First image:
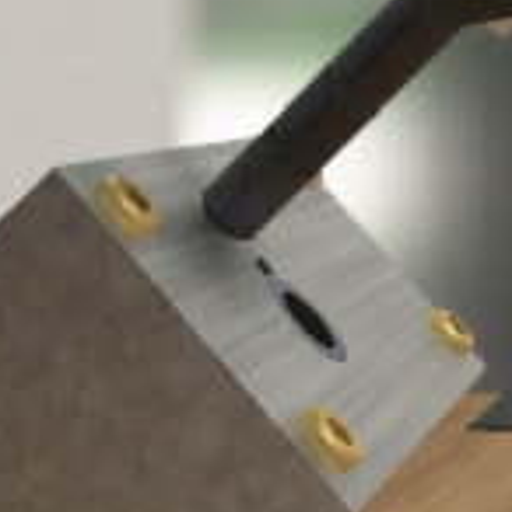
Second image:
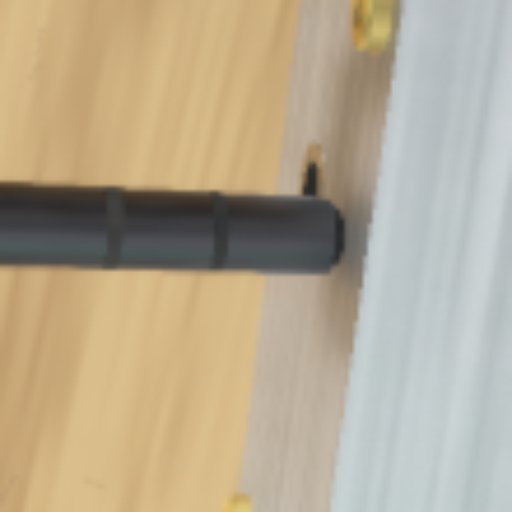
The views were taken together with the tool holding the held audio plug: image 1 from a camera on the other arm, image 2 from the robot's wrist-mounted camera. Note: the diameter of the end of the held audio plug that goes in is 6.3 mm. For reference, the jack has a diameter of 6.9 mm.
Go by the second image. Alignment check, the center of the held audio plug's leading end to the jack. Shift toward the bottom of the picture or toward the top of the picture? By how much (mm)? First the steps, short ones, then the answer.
Tip at (337, 236), jack at (311, 199)
Gap along the axis ≈ 0.2 mm
Pushed straight in, it lands at (340, 236)
Its miss has a component of 35.2 px toward the bottom of the picture
Scale that way ≈ 11.86 px/mm
Offset = 35.2 / 11.86 = 3.0 mm
Answer: Up, 3.0 mm
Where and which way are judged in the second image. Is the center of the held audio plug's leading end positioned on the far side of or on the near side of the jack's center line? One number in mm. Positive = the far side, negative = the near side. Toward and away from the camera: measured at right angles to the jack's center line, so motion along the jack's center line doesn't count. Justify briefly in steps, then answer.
The second image: tip at (337, 236), jack at (311, 199)
The first image: tip at (220, 222), jack at (308, 319)
Let g be the gap along the axis, d the offset away from the second image's camera, and s the offset downward in the second image
s ≈ 3.0 mm
In the second image it looks -2.1 mm out along the axis: 0.98 g + 0.2 d = -2.1
In the first image it looks -11.9 mm across the axis (down is positive): 0.95 d - 0.3 s = -11.9
Solving: g = 0.2 mm, d = -11.6 mm
Answer: -11.6
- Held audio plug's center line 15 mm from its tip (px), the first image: (335, 106)
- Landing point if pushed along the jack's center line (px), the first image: (219, 223)
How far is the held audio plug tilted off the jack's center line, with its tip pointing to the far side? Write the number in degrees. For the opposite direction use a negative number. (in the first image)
-1
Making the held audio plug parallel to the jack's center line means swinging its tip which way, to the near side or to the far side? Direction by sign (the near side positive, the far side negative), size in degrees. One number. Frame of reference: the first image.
-1
